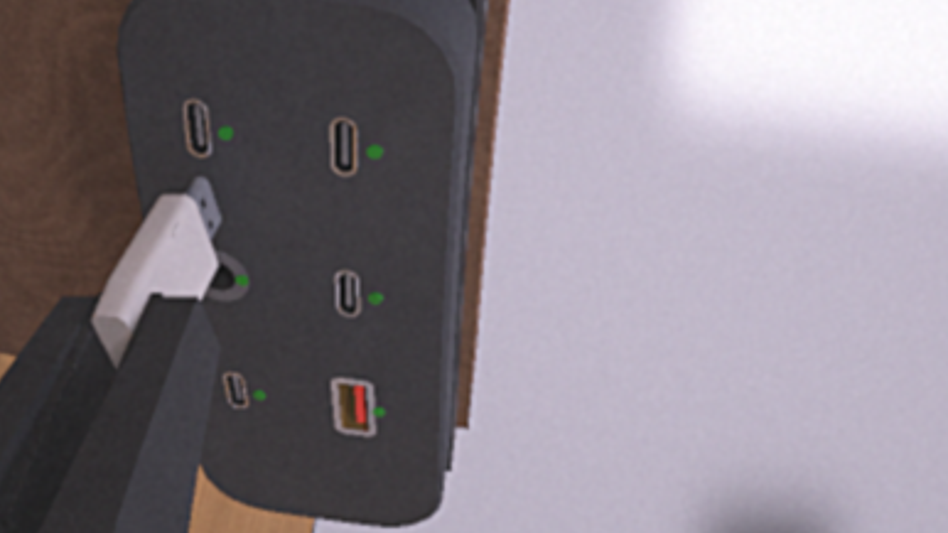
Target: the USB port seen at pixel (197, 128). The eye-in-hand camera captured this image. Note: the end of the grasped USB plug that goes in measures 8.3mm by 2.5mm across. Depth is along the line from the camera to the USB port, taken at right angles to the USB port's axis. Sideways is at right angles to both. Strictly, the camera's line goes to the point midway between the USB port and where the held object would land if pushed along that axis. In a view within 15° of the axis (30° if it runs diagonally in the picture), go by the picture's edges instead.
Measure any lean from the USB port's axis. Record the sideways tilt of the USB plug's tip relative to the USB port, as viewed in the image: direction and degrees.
Right, 3.1°

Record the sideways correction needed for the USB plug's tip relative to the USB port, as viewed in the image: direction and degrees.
Left, 3.1°

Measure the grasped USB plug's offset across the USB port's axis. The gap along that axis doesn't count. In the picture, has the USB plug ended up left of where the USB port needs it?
No

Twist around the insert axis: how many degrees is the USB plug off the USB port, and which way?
11.9°, counterclockwise

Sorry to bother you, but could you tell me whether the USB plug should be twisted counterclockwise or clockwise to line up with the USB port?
Clockwise

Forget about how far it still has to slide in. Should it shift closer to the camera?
Yes

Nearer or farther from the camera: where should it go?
nearer
